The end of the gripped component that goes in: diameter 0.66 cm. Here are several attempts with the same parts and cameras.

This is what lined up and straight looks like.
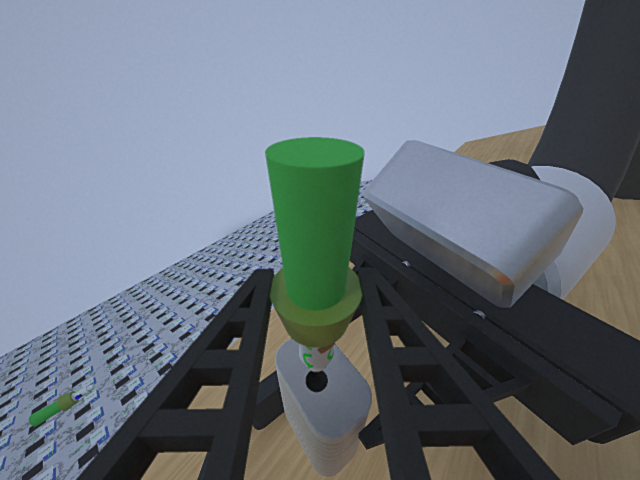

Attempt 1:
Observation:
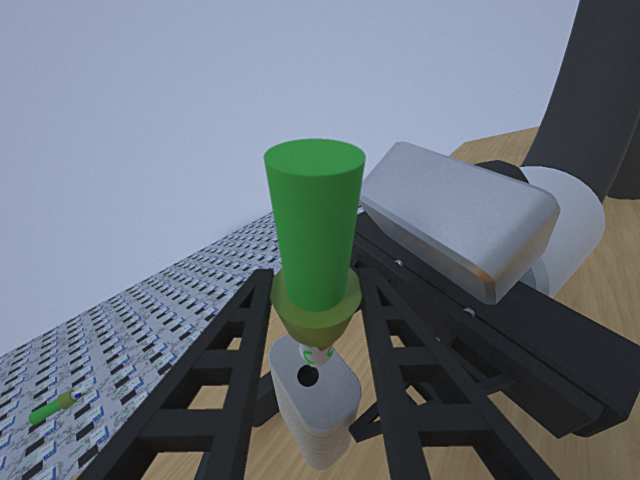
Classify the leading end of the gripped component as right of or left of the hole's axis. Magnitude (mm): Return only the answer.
2.6 mm right

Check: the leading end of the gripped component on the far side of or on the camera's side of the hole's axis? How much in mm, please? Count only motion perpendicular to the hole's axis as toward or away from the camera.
0.7 mm to the camera's side

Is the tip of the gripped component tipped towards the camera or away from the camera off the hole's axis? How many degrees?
2.6° away

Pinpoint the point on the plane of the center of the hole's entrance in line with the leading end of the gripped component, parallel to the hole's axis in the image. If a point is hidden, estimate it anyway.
(316, 377)

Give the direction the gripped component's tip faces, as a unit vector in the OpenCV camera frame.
[0.00, 0.78, 0.63]

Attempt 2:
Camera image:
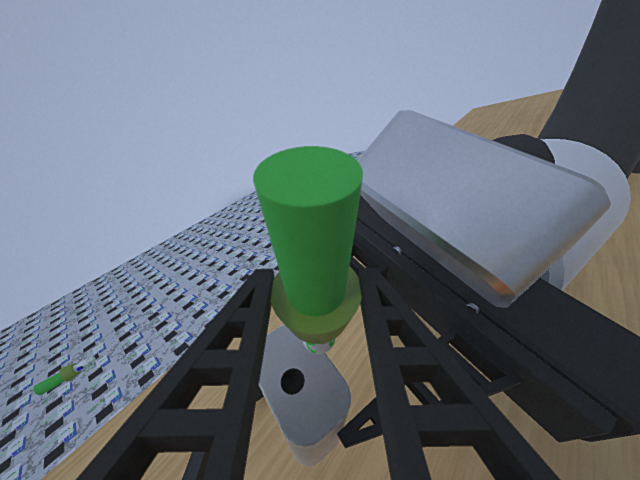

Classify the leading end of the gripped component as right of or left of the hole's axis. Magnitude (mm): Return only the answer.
8.4 mm right

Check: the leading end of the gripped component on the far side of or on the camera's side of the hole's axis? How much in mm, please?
7.5 mm to the far side

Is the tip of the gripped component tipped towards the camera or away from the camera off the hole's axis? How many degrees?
3.8° away

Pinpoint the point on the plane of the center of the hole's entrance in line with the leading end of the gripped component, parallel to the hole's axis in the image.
(319, 350)

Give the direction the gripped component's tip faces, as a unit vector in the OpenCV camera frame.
[0.02, 0.68, 0.73]

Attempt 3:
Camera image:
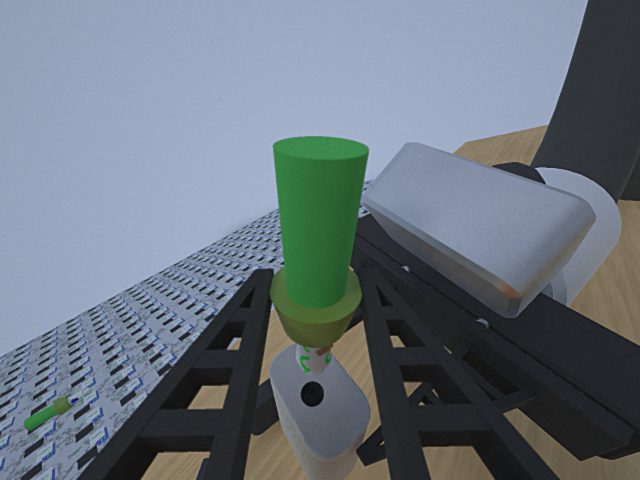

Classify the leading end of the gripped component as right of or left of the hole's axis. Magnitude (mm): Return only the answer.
0.4 mm right

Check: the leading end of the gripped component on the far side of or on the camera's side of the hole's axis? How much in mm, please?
2.5 mm to the far side

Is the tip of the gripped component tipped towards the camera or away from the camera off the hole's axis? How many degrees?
2.8° towards

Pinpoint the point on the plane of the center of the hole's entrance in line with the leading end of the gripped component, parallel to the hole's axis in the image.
(313, 384)

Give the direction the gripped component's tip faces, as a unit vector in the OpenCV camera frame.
[-0.03, 0.83, 0.55]

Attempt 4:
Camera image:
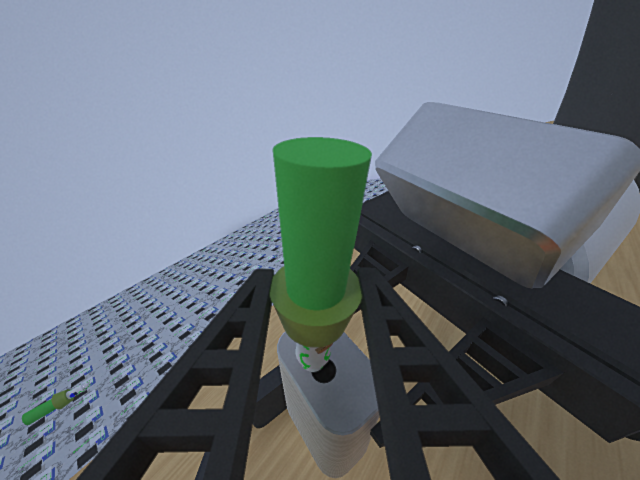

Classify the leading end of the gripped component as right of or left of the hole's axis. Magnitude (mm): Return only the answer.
3.0 mm left

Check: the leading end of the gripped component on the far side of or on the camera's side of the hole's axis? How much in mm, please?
2.1 mm to the far side

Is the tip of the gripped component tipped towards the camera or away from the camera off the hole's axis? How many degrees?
0.2° towards

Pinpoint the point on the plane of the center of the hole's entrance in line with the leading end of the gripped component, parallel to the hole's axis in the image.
(312, 362)

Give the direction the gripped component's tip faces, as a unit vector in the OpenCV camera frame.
[-0.04, 0.81, 0.59]

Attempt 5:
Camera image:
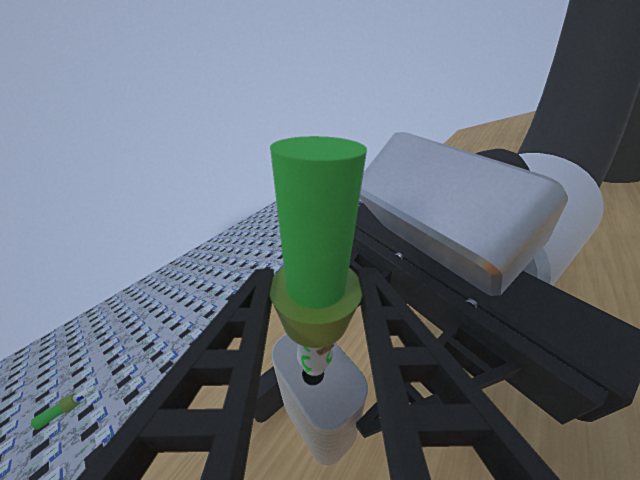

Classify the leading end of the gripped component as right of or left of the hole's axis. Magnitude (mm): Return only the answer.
0.5 mm right

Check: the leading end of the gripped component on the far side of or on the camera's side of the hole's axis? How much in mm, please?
2.7 mm to the camera's side

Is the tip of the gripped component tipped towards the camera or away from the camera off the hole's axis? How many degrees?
3.8° towards

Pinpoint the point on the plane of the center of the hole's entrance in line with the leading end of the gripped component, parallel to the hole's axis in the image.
(315, 382)

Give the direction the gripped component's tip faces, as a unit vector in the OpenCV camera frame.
[-0.02, 0.83, 0.56]

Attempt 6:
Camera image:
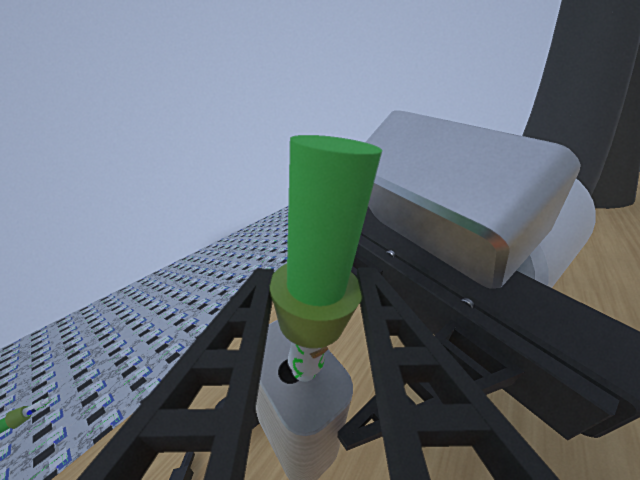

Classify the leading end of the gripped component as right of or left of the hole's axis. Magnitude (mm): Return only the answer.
3.5 mm right

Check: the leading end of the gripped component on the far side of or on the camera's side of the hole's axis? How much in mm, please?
0.5 mm to the camera's side

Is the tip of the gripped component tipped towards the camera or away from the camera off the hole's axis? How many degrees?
3.4° towards

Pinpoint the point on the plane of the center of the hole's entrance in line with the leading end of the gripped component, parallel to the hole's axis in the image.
(304, 372)

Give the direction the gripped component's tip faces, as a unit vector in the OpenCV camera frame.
[-0.11, 0.86, 0.50]

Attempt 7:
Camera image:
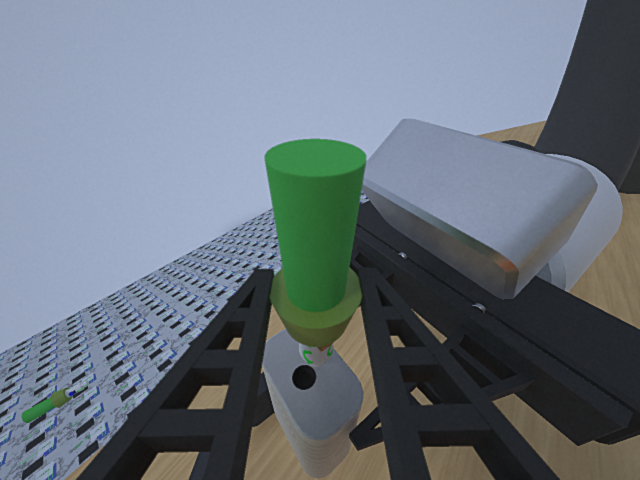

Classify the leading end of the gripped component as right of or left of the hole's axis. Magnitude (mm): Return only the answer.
3.5 mm right

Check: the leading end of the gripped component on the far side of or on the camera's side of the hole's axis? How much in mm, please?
3.1 mm to the far side

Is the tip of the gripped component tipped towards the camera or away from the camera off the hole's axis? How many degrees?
2.2° away

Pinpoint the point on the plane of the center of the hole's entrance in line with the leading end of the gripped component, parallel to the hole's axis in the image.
(316, 364)

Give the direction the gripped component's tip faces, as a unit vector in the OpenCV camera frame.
[-0.01, 0.78, 0.63]
